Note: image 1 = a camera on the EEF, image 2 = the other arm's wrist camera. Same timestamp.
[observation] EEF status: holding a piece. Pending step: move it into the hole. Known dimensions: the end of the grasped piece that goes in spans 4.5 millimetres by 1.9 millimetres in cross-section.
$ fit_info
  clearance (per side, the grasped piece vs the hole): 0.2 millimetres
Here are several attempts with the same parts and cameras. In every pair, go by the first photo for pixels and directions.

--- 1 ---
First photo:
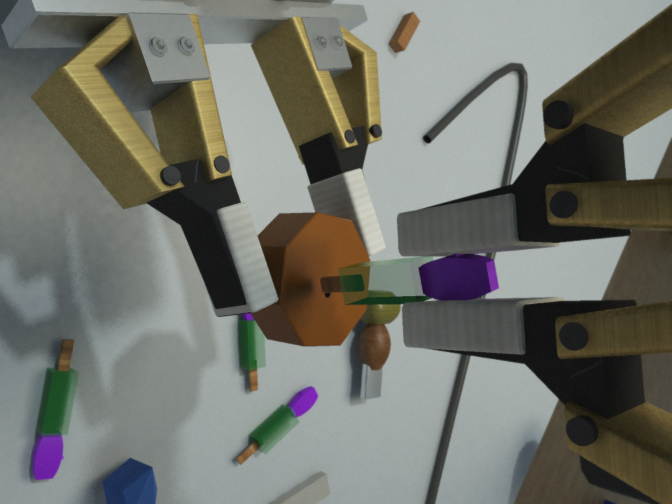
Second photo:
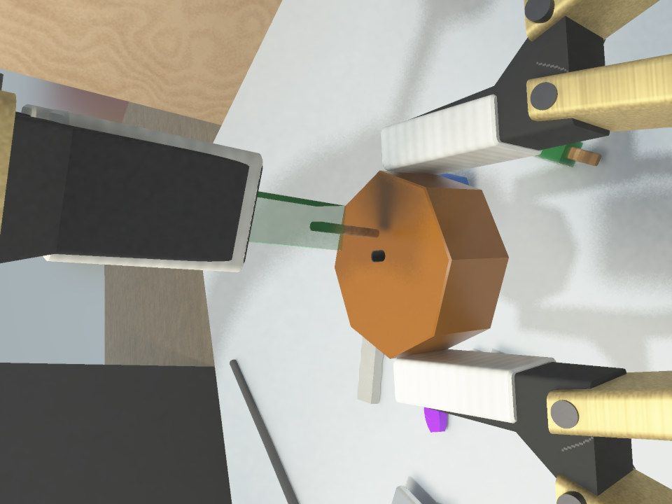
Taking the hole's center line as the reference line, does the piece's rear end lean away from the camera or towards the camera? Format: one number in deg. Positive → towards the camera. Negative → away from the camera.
8
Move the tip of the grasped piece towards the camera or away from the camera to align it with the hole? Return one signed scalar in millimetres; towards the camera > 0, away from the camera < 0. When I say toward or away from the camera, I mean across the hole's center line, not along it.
-5.6
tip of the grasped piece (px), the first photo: (323, 284)
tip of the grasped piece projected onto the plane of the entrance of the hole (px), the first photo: (314, 284)

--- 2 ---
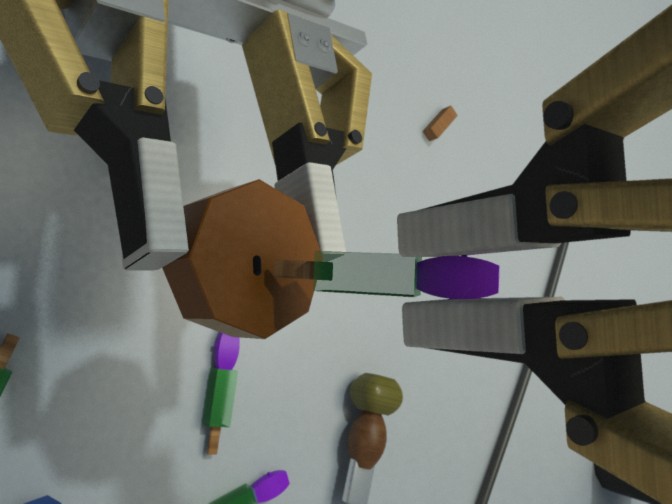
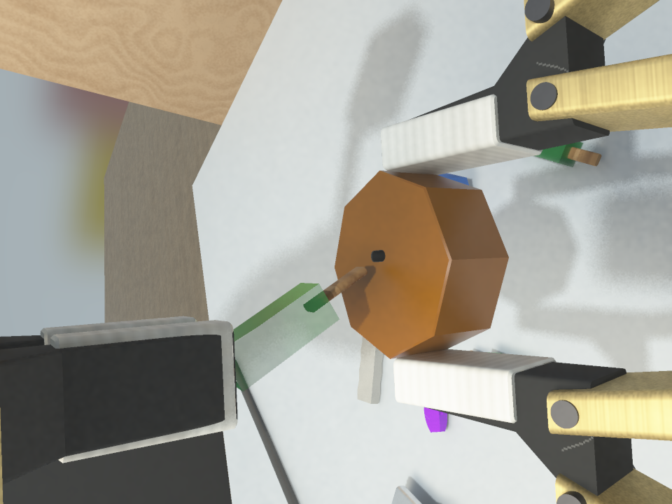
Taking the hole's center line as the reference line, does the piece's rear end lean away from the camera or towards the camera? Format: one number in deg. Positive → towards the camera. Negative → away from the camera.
-29
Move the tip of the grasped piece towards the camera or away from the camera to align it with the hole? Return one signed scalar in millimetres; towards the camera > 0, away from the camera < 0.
2.8
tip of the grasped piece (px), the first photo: (275, 268)
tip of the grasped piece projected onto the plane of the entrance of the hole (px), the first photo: (266, 269)

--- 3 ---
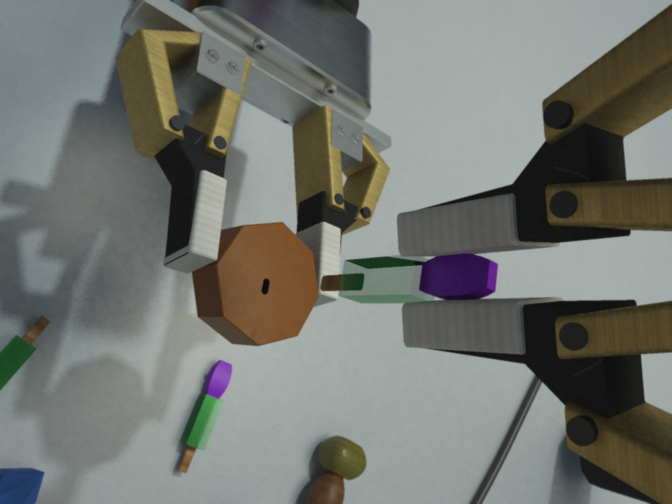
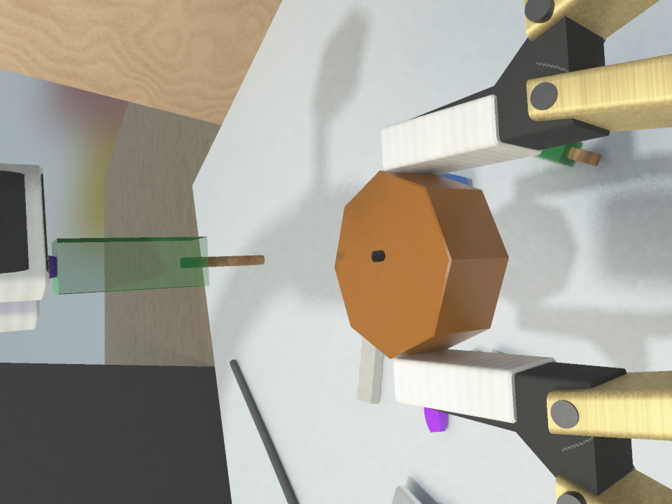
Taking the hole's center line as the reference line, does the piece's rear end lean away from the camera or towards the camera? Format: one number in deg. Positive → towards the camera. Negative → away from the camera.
0
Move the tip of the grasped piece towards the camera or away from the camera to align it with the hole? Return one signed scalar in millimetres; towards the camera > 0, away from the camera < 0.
0.0
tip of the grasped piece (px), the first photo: (323, 283)
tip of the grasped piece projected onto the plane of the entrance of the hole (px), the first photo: (265, 286)

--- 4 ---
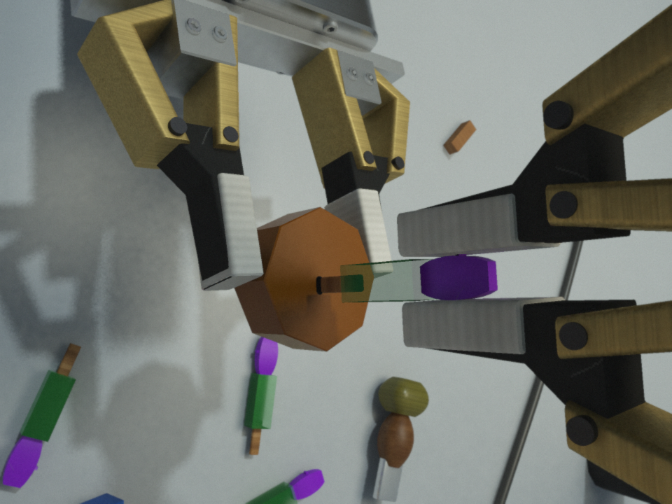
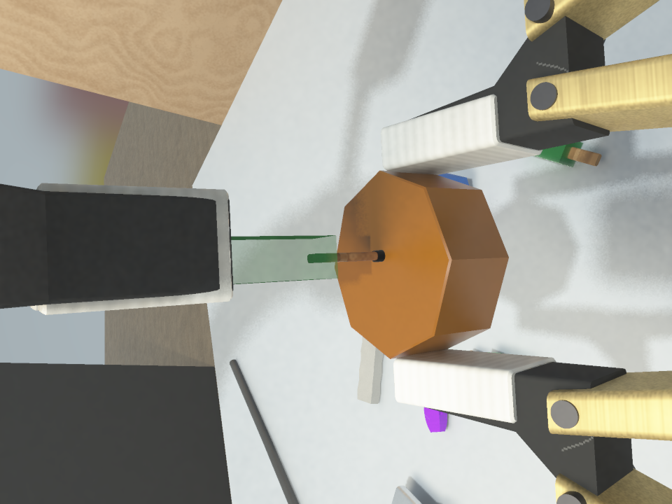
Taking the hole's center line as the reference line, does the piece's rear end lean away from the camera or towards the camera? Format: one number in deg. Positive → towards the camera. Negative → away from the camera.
0
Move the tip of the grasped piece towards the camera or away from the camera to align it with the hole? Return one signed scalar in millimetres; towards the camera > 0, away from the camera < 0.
0.0
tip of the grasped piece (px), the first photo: (323, 285)
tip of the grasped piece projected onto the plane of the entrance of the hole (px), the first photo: (319, 285)

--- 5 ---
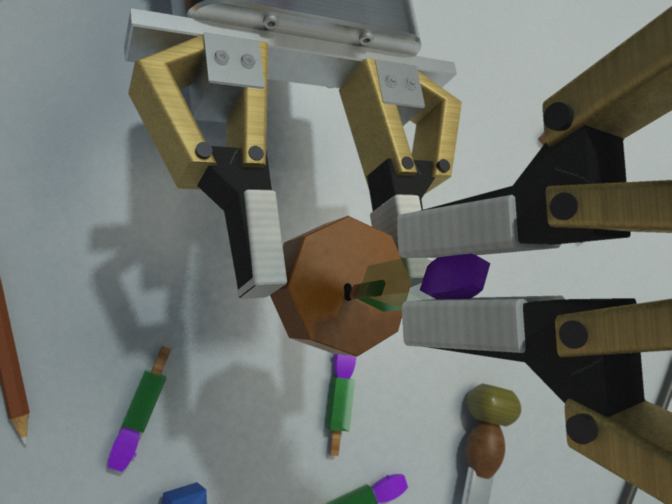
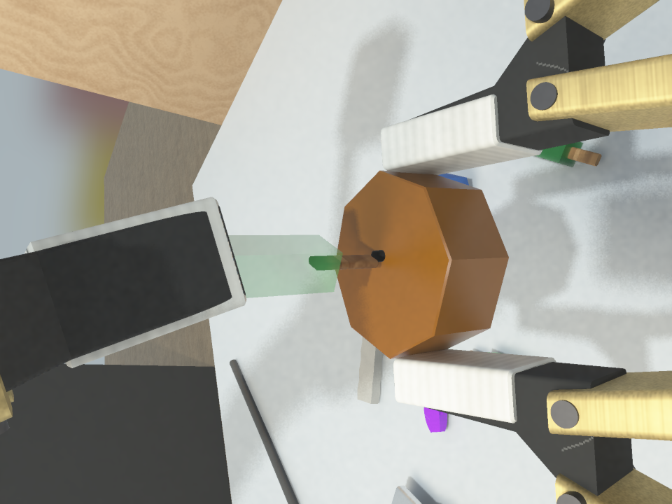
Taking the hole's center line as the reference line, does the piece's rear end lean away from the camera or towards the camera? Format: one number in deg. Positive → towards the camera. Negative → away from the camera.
0
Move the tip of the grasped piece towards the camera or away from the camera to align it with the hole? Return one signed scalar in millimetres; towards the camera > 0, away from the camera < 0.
1.1
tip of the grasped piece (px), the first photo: (353, 291)
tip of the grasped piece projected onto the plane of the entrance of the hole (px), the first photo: (351, 292)

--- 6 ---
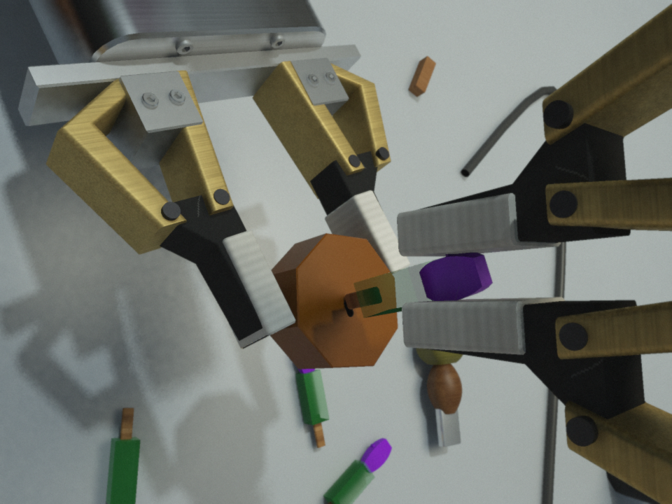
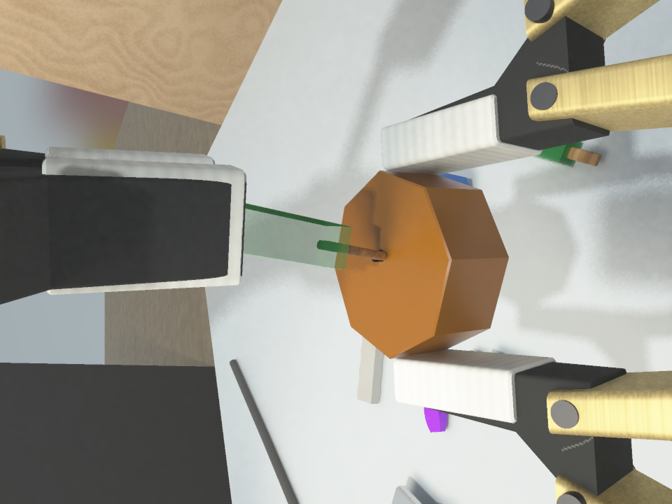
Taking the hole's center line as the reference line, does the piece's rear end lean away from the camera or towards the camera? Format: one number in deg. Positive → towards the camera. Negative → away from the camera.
10
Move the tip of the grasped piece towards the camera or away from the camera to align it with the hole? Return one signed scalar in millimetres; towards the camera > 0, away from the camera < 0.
-0.4
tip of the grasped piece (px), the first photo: (348, 301)
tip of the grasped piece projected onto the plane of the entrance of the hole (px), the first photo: (346, 302)
